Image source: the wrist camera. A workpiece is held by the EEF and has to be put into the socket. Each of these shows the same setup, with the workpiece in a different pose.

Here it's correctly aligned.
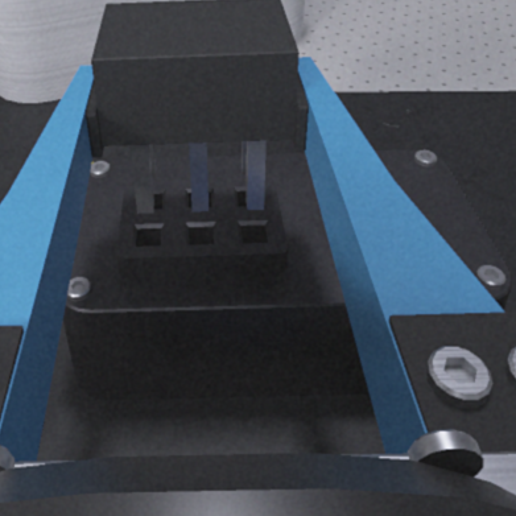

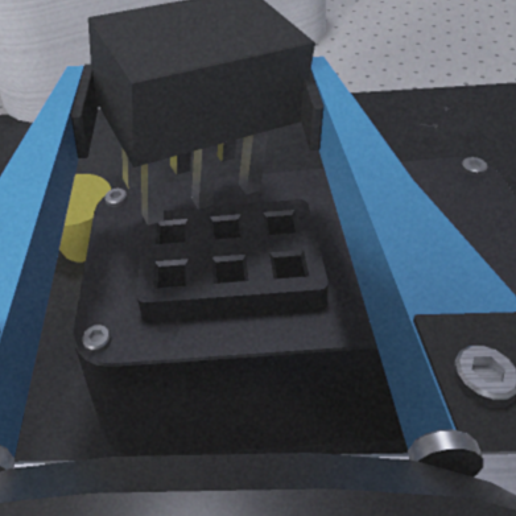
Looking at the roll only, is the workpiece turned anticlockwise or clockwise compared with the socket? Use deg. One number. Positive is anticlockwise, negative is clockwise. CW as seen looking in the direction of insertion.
24
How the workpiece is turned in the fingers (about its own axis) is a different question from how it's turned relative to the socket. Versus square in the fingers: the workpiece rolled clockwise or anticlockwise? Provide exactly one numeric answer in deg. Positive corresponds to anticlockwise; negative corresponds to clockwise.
24
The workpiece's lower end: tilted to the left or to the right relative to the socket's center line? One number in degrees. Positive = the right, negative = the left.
-8
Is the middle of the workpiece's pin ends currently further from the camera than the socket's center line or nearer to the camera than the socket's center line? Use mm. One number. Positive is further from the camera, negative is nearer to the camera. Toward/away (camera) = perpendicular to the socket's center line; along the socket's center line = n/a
16.1
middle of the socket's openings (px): [227, 247]

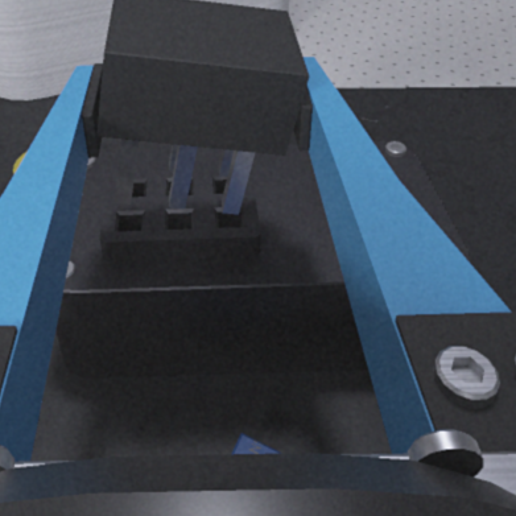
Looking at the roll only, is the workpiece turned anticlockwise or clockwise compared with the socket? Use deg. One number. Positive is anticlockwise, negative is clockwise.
1
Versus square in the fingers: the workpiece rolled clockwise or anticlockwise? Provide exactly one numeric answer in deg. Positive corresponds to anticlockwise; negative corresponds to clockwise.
1
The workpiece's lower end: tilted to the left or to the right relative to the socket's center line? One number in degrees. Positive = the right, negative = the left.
-10
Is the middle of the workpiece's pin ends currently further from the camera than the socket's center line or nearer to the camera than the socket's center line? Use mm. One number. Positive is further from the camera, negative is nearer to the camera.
-6.5
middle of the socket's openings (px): [179, 202]

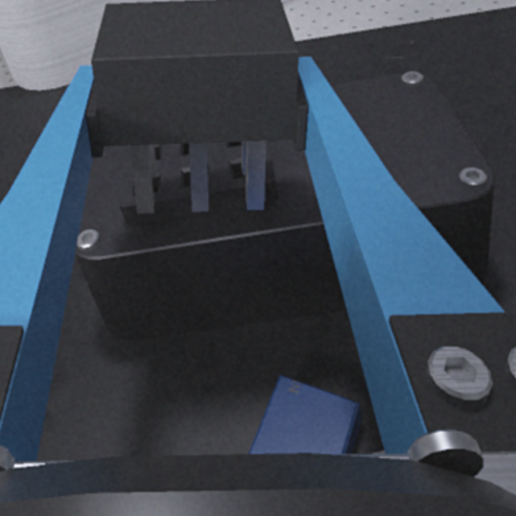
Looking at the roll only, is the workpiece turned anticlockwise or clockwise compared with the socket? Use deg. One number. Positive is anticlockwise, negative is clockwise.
0
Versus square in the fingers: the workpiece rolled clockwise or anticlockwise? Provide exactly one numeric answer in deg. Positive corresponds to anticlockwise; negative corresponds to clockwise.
0
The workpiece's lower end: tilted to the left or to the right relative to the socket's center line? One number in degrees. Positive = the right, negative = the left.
-10
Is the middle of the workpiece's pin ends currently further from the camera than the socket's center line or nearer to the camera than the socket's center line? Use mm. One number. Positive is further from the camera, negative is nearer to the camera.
-14.2
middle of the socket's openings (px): [194, 159]

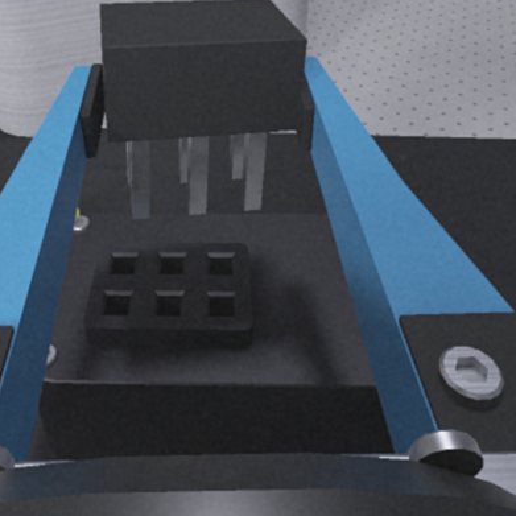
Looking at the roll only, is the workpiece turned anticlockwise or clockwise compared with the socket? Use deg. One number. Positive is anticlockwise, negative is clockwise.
11
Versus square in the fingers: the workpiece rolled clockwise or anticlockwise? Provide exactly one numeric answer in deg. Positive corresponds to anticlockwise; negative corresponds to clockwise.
9
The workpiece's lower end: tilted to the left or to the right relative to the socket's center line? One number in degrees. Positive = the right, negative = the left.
-4
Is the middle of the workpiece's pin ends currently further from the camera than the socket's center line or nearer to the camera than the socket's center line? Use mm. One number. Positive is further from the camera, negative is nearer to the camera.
4.6
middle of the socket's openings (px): [170, 282]

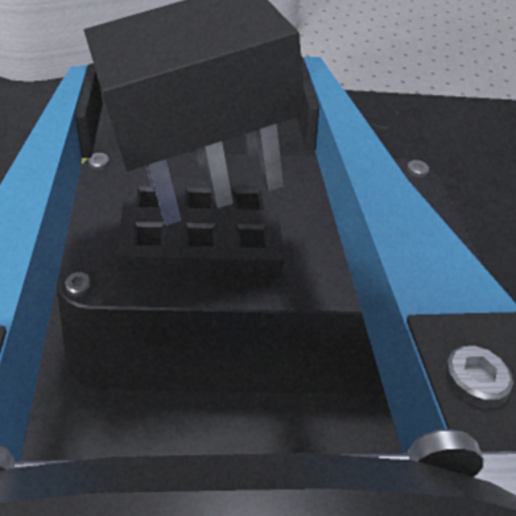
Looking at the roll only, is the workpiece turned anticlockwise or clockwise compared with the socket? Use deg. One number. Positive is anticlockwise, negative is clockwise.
16
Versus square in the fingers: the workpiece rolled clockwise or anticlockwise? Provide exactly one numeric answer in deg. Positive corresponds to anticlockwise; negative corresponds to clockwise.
15
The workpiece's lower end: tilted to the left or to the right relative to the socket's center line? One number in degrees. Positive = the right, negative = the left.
12
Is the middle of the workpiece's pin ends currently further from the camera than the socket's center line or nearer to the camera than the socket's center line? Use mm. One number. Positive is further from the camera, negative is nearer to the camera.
0.6
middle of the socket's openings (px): [200, 215]

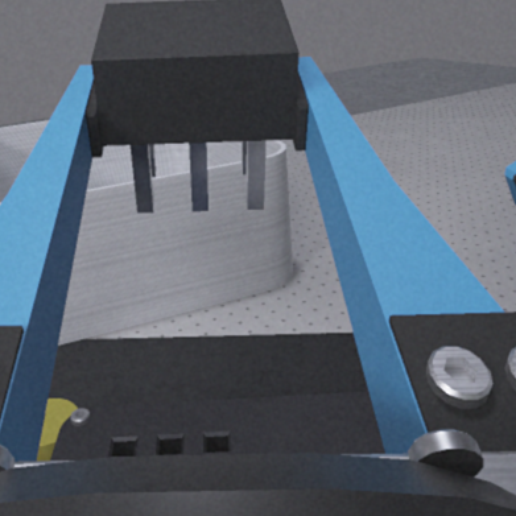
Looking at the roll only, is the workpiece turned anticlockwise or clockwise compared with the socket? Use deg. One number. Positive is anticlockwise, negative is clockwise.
0
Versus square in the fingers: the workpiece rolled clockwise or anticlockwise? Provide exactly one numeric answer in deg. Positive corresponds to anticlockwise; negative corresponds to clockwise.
0
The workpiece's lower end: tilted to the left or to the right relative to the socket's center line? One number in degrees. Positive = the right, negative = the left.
-1
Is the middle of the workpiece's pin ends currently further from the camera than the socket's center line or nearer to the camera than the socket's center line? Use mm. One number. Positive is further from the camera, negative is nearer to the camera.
0.3
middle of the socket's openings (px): [169, 462]

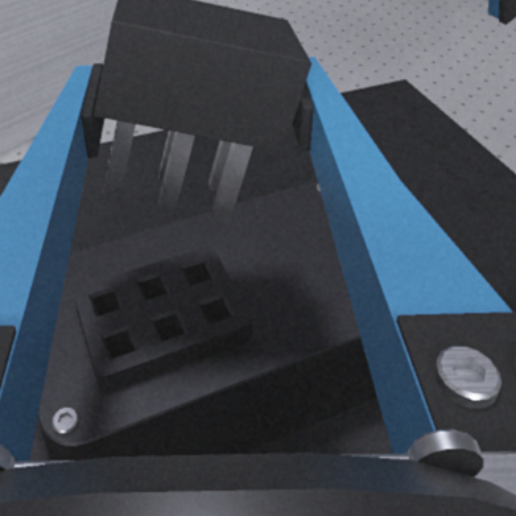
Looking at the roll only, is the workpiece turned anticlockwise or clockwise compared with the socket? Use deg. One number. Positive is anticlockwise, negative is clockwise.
-21
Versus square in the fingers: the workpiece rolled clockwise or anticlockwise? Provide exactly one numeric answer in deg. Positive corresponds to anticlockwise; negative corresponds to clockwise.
1
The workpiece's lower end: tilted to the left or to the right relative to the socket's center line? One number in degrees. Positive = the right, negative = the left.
-15
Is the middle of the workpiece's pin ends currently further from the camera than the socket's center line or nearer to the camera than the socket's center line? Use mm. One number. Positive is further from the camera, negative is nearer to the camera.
6.3
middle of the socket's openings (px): [160, 305]
